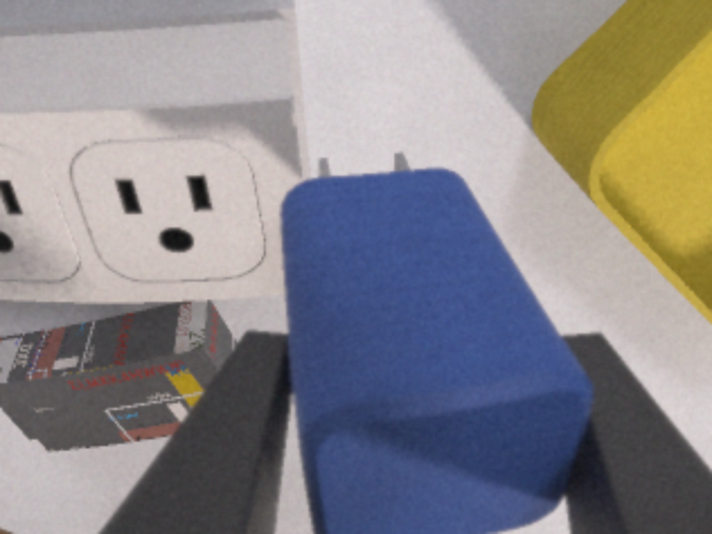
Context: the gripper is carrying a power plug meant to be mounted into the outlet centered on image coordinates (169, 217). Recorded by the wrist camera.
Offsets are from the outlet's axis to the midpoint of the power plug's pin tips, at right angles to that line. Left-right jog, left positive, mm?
33.6 mm

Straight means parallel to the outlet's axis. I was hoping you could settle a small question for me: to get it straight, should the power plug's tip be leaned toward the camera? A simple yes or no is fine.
Yes

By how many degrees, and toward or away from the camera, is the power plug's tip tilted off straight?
11 degrees, away from the camera.

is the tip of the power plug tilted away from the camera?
yes

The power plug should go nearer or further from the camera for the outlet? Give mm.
Further, 6.2 mm.

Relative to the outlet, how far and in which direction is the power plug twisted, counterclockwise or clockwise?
It's twisted 3° clockwise.

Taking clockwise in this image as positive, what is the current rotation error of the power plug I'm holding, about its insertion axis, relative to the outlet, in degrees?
+3°

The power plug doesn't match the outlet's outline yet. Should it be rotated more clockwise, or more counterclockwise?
It should be rotated more counterclockwise.
